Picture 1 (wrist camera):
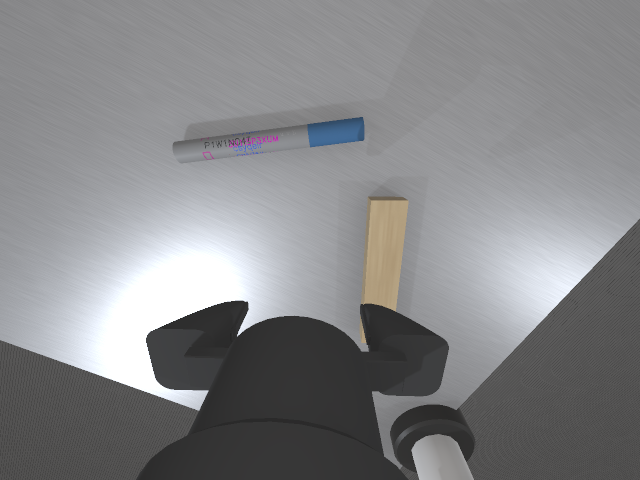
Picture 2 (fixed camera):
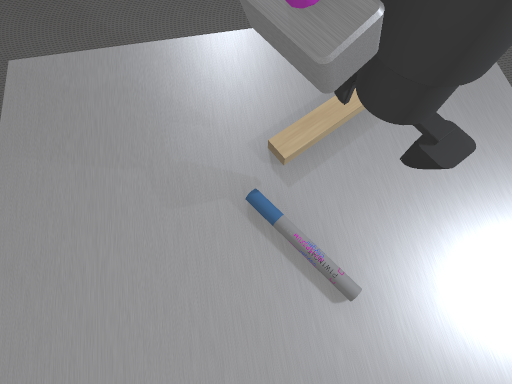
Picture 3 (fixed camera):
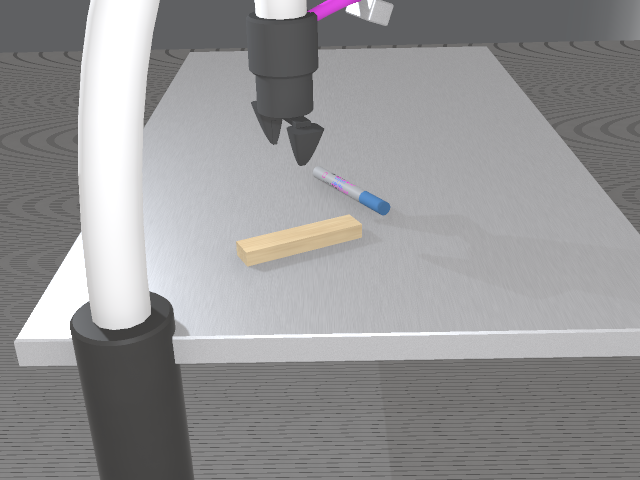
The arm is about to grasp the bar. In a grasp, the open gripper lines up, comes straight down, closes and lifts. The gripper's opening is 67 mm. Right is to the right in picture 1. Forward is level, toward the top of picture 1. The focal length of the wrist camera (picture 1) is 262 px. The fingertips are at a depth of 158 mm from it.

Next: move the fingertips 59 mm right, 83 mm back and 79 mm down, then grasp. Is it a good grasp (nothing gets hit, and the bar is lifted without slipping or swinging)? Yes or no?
Yes

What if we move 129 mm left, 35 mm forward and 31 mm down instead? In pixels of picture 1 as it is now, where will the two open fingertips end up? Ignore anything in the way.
(66, 232) and (164, 235)

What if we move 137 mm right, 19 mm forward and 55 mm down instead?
(443, 244) and (531, 246)

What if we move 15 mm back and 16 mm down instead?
(256, 310) and (355, 312)
